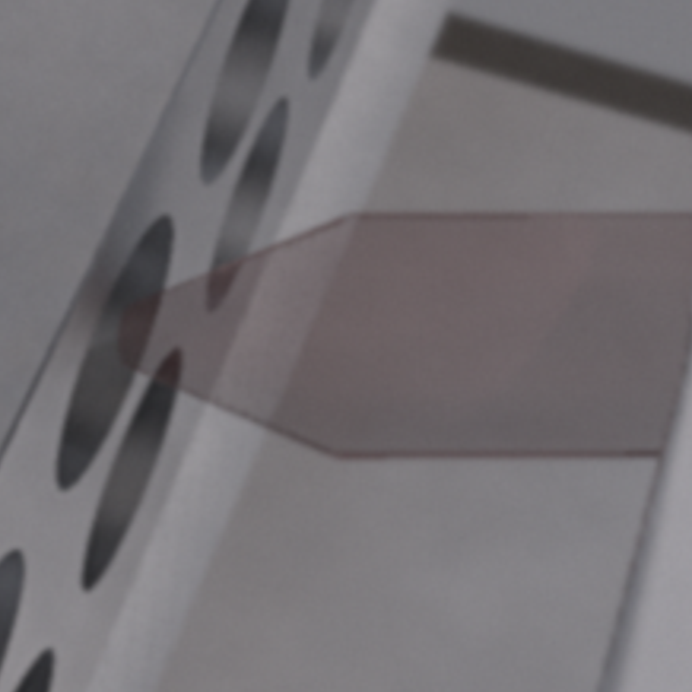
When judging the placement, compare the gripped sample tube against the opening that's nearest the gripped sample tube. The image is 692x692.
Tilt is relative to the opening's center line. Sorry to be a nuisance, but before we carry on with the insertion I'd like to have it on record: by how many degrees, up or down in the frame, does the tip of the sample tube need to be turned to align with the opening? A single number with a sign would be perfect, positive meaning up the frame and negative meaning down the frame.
+15°

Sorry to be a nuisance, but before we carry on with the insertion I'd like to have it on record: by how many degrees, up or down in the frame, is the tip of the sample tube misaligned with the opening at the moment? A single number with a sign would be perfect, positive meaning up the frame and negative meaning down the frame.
-15°

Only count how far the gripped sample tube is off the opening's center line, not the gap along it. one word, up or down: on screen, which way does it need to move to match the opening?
down

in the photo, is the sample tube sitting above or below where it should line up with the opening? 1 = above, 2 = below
1

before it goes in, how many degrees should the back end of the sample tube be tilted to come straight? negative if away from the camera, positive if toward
-11°

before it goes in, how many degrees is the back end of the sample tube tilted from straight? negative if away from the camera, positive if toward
+11°

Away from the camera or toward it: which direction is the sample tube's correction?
Away from the camera.

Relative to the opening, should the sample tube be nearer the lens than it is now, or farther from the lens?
Farther
